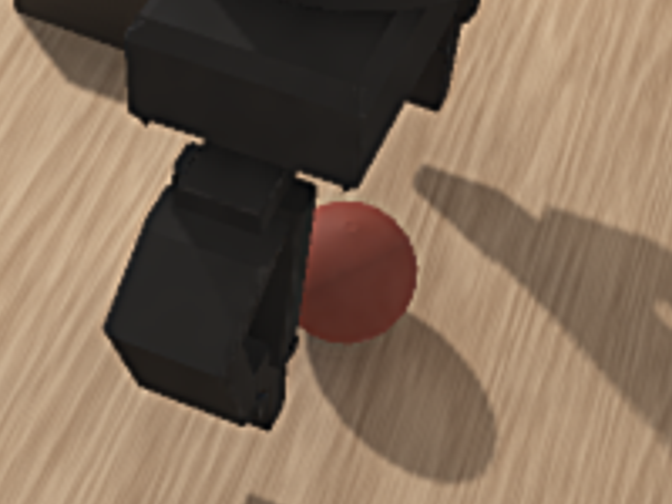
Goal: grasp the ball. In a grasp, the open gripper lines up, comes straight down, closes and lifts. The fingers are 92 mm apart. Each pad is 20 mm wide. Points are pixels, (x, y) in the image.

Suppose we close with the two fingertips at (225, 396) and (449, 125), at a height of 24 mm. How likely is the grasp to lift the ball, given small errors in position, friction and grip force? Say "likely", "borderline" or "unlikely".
borderline
